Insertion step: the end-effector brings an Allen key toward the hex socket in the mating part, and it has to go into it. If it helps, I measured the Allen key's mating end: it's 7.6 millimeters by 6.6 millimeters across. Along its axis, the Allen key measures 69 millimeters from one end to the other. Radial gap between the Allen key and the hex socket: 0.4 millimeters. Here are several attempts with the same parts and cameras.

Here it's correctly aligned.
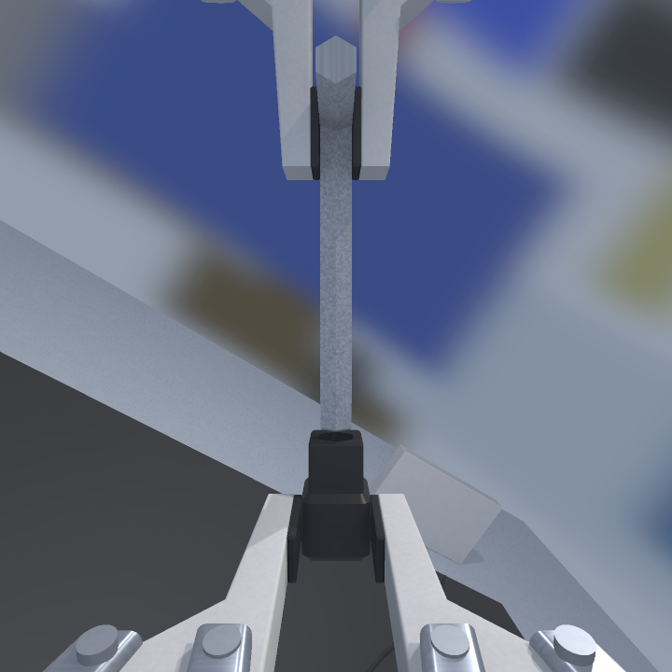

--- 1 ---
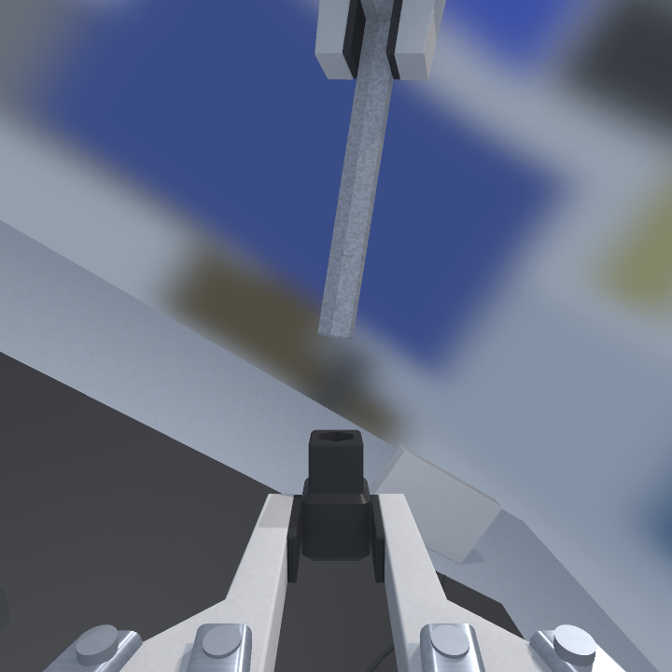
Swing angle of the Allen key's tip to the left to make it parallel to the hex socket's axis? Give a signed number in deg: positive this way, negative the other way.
-9
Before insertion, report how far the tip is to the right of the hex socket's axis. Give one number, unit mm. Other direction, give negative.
-0.2
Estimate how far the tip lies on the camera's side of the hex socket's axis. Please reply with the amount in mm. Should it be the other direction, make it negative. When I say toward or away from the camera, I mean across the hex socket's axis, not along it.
3.6
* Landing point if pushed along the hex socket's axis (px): [335, 440]
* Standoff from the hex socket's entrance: 21.6 mm

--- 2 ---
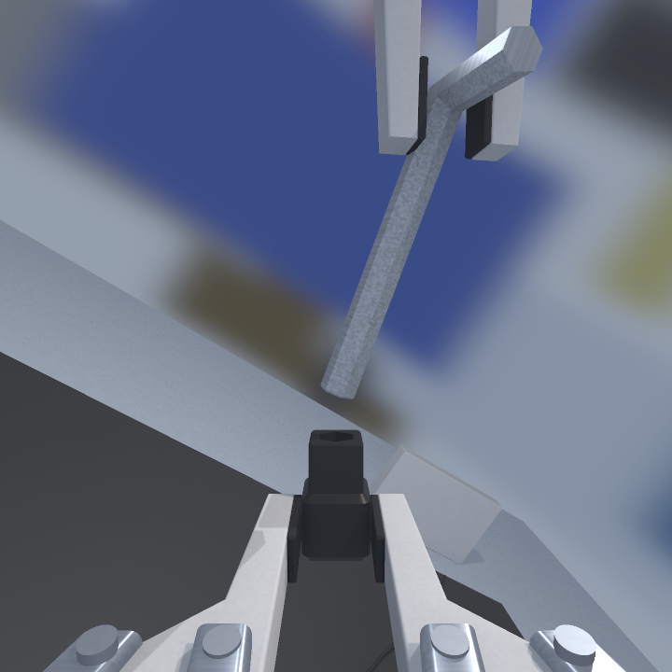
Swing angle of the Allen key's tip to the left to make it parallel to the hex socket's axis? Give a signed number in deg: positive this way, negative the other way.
-21
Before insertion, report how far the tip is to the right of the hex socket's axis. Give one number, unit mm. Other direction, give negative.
0.1
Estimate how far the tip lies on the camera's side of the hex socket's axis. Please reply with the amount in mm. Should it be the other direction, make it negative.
2.3
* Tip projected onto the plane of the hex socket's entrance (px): [336, 439]
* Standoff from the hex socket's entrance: 9.6 mm

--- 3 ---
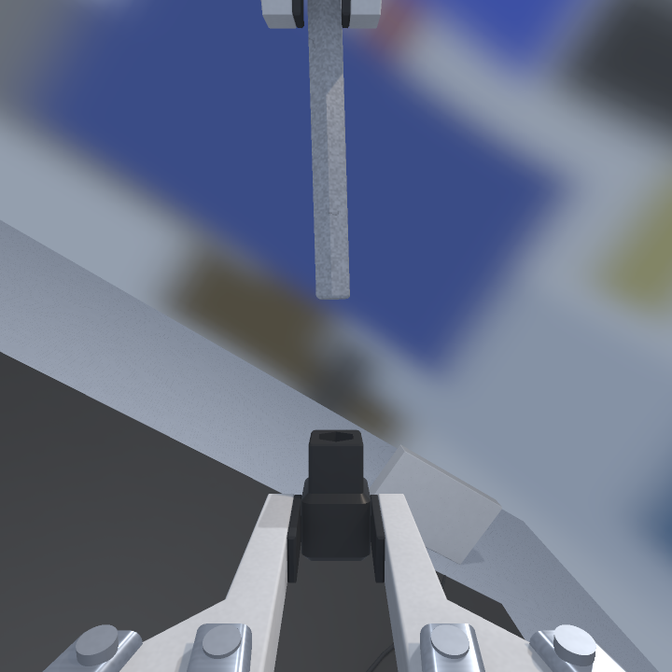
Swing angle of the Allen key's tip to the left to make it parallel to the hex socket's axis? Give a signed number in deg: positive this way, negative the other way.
2
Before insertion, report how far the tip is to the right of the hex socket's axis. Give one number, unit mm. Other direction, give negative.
-0.5
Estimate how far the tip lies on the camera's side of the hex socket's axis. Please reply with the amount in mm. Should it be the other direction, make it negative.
5.0
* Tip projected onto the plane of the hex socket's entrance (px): [333, 442]
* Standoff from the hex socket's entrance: 29.4 mm

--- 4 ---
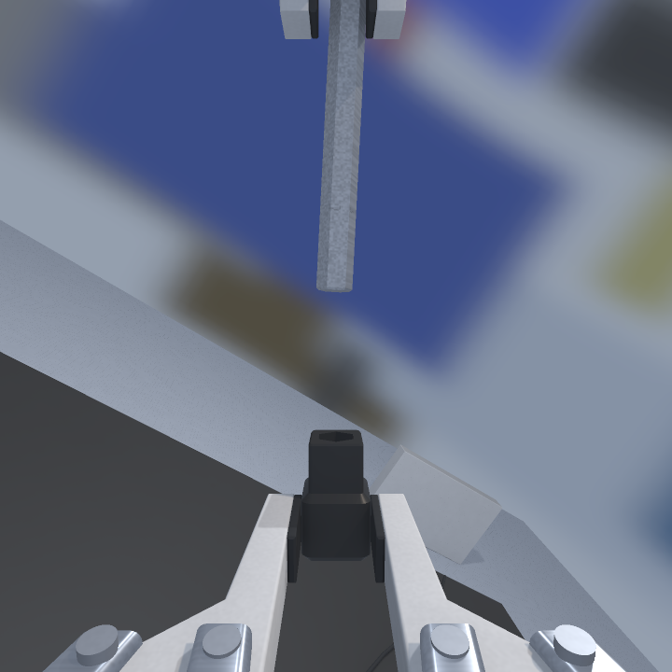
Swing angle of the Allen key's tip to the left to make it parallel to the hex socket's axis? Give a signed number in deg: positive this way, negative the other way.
-3
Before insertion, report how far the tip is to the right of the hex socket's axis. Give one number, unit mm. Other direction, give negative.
-0.4
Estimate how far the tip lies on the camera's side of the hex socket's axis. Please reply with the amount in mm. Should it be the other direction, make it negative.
1.3
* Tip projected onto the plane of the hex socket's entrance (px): [334, 438]
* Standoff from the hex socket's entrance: 31.1 mm
